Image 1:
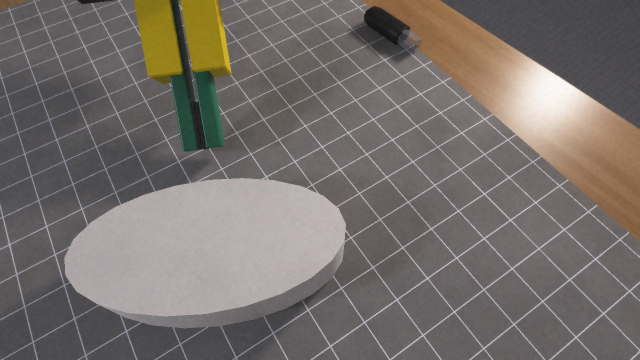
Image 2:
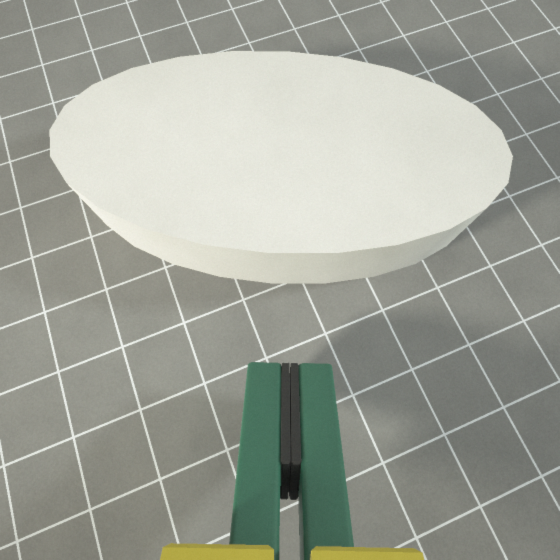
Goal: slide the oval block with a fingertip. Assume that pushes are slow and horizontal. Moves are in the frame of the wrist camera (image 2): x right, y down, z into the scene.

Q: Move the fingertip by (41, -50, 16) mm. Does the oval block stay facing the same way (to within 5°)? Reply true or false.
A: false

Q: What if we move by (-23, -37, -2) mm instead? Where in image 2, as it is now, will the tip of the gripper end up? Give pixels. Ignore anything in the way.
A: (208, 253)

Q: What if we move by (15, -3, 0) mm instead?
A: (341, 372)

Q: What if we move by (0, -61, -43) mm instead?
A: (294, 106)
